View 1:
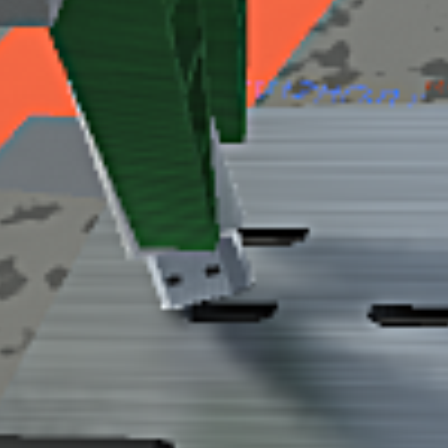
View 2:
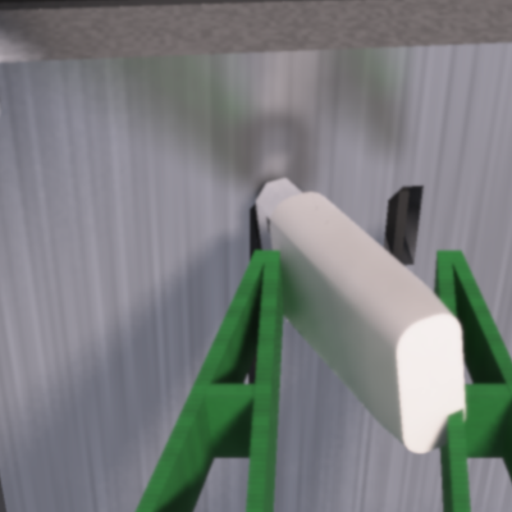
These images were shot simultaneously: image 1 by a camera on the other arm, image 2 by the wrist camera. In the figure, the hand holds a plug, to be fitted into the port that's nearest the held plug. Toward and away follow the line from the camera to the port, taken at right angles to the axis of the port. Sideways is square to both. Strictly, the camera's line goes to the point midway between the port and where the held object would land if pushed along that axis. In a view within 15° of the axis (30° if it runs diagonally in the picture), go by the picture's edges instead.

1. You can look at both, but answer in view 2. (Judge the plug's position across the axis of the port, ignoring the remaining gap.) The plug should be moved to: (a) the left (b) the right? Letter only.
a
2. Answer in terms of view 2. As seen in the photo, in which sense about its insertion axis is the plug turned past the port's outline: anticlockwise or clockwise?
anticlockwise
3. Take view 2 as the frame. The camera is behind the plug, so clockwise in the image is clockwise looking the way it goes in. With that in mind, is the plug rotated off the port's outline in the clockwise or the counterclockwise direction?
It's rotated off in the counterclockwise direction.
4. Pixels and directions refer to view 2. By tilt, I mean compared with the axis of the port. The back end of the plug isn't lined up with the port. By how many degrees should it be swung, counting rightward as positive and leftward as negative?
-18°
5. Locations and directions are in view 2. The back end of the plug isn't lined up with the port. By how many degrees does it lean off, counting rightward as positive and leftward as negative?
+18°
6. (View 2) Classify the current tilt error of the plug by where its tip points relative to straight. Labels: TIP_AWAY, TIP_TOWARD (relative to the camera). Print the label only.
TIP_AWAY
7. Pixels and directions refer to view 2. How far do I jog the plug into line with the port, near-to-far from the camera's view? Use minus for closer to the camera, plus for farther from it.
+2.8 mm
